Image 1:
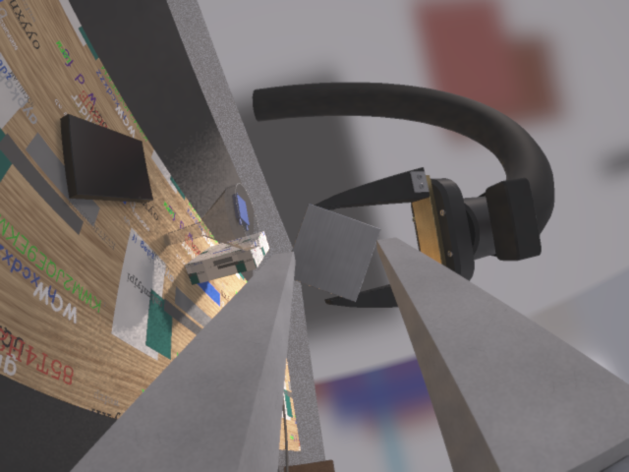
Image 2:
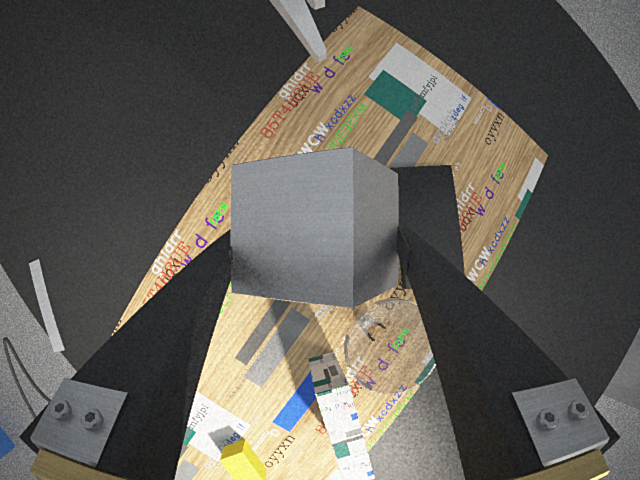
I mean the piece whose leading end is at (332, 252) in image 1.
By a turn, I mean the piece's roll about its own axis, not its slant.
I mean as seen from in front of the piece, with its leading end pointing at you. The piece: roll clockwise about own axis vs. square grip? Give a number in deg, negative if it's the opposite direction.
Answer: 29

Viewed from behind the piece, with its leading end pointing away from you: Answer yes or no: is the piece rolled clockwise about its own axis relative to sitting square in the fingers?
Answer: no

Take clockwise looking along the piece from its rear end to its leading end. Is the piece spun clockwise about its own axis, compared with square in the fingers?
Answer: no

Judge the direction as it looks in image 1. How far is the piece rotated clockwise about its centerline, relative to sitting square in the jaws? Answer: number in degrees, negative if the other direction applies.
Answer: 29
